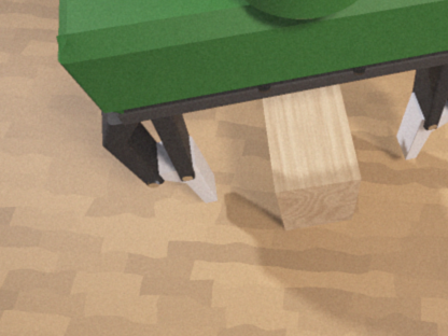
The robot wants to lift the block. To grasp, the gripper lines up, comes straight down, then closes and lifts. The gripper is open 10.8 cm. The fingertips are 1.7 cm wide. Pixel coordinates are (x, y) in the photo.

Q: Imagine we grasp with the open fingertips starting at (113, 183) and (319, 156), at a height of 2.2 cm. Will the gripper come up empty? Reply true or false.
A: true
